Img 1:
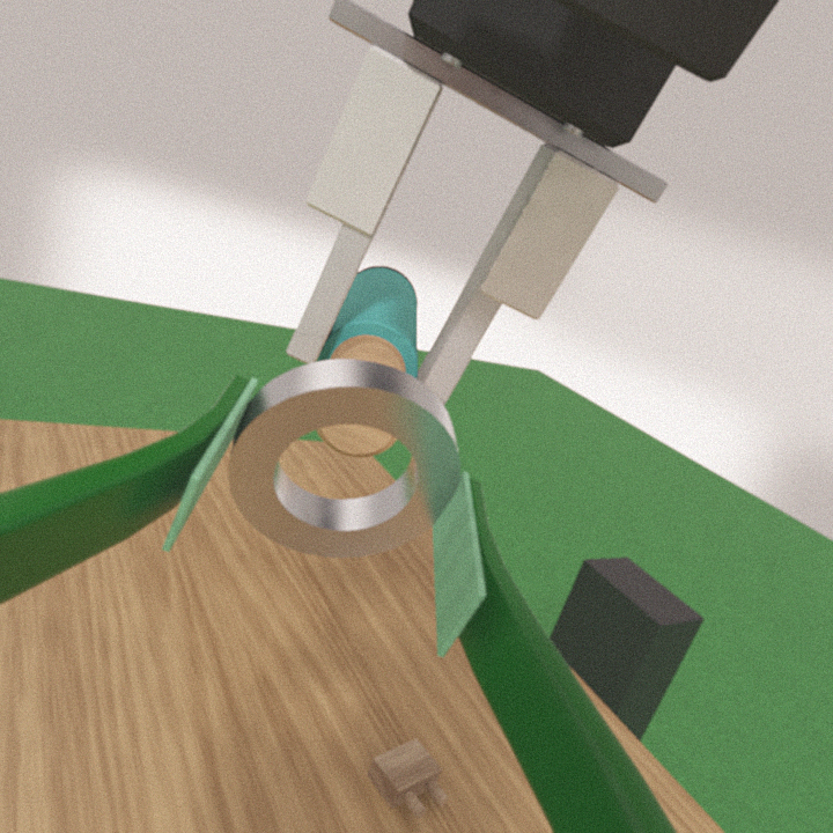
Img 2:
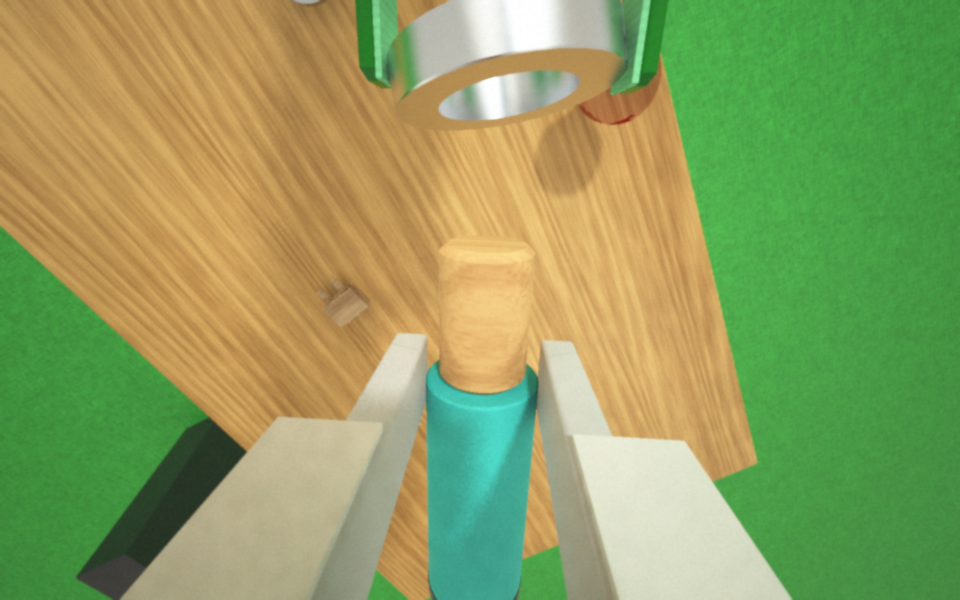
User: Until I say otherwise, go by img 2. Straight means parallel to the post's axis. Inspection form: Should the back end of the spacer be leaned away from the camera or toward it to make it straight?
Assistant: The back end should be leaned 9° toward the camera.

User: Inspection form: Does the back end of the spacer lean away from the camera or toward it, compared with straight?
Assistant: The back end leans 9° away from the camera.

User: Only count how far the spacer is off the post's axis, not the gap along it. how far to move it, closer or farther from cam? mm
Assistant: farther, 6.9 mm

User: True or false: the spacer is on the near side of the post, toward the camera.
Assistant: True

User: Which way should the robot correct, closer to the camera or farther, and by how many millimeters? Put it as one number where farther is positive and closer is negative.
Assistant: +6.9 mm

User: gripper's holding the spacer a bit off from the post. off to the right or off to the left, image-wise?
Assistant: to the right

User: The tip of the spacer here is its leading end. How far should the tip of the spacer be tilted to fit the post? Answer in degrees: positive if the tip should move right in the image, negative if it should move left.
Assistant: -11°

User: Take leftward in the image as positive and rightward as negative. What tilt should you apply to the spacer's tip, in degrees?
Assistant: 11°

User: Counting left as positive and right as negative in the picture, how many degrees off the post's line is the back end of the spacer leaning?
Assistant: 11°
